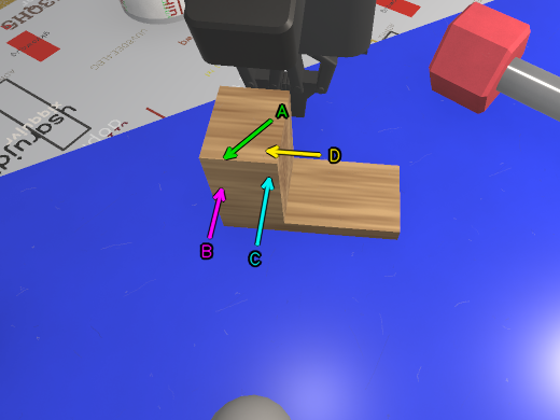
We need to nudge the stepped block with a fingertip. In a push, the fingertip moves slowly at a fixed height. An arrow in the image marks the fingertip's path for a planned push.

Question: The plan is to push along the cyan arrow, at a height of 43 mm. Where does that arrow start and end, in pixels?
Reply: From (257, 244) to (269, 179)

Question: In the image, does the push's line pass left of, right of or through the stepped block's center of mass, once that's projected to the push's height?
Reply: Through it

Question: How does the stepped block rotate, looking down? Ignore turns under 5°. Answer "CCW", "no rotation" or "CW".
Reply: no rotation
